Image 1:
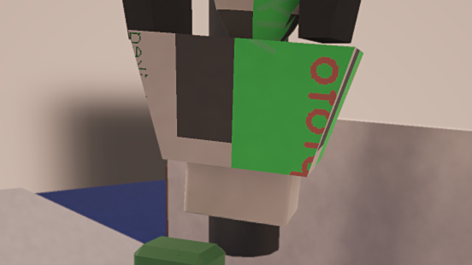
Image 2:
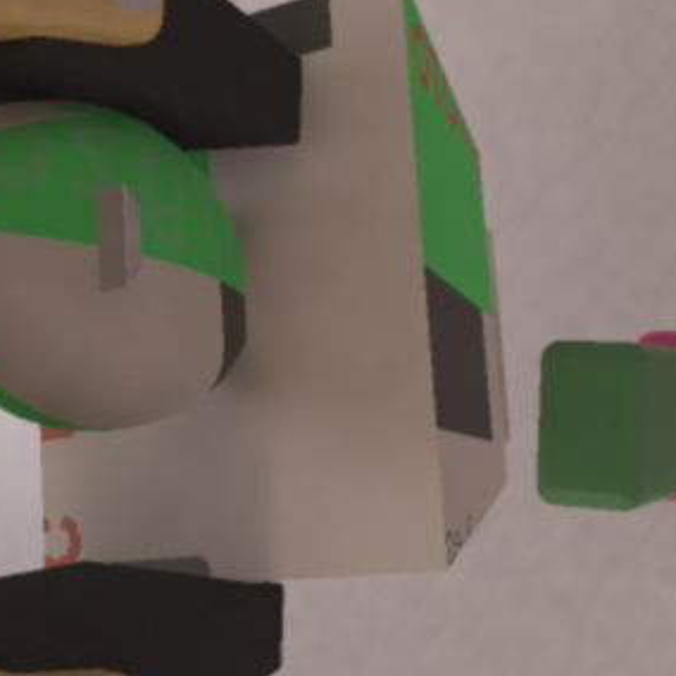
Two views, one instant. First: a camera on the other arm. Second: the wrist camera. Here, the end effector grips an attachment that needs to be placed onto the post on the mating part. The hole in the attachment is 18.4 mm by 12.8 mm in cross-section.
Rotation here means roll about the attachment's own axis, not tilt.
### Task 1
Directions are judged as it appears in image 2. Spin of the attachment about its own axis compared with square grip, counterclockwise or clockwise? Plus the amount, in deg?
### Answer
9° counterclockwise

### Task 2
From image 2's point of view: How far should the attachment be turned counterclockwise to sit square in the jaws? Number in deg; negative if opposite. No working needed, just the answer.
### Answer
-9
